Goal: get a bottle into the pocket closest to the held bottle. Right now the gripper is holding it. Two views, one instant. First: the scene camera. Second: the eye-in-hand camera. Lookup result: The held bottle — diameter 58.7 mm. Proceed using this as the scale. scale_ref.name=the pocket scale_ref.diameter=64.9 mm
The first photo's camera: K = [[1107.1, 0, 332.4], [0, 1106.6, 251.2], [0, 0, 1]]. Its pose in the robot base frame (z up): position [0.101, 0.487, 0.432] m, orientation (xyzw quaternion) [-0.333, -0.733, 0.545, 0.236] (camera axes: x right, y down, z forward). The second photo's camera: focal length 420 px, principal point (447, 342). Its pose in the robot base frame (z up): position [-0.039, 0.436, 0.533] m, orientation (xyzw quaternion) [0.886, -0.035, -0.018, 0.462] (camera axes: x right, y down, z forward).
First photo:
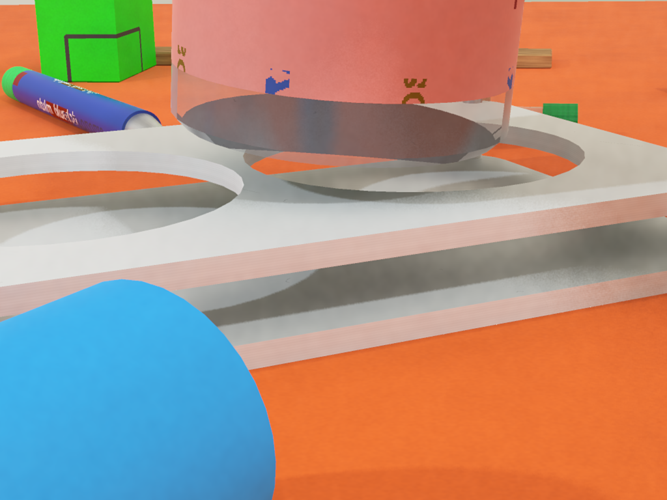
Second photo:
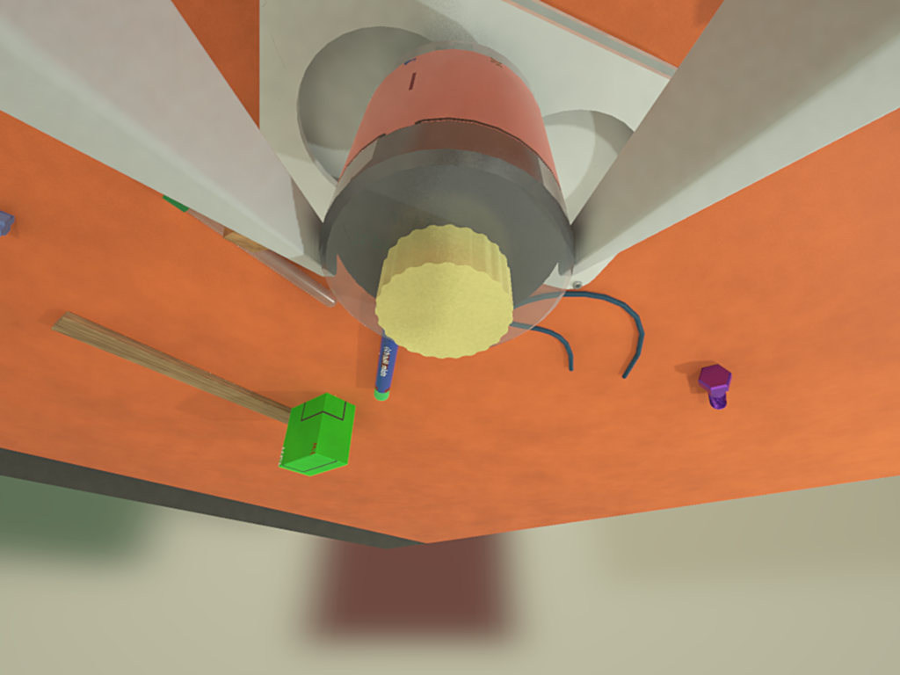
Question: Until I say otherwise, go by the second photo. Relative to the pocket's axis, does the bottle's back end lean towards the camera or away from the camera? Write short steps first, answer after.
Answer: If it were straight, the bottle would be seen about 30° from end-on
It's seen about 24° from end-on
Its back end leans 30 - 24 = 6° towards the camera, so its leading end points away from the camera
Answer: towards

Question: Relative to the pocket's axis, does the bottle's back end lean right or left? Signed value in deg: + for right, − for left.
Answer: -2

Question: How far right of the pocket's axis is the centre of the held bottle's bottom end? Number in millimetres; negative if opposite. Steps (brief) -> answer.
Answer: Leading end at (453, 141), pocket at (392, 135)
Gap along the axis ≈ 8.3 mm
Pushed straight in, it lands at (453, 128)
Its miss has a component of 60.6 px right
Scale that way ≈ 2.86 px/mm
Offset = 60.6 / 2.86 = 21.2 mm
Answer: 21.2

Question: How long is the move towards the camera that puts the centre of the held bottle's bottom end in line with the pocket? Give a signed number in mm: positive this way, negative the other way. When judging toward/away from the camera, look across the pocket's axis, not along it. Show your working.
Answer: The second photo: leading end at (453, 141), pocket at (392, 135)
The first photo: leading end at (338, 125), pocket at (412, 150)
Let g be the gap along the axis, d the offset away from the second photo's camera, and s the offset to the right in the second photo
s ≈ 21.2 mm
In the second photo it looks -2.4 mm out along the axis: 0.49 g + 0.86 d - 0.11 s = -2.4
In the first photo it looks 4.4 mm out along the axis: 0.98 g + 0.16 d - 0.14 s = 4.4
Solving: g = 8.3 mm, d = -4.8 mm
Answer: -4.8
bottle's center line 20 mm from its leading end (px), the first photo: (347, 10)
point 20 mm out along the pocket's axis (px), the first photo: (412, 45)
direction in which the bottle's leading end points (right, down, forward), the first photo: [-0.07, 0.94, 0.33]
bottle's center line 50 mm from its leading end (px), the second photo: (448, 229)
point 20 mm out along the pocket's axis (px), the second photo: (387, 168)
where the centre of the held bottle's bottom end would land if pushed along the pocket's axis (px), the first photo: (339, 171)
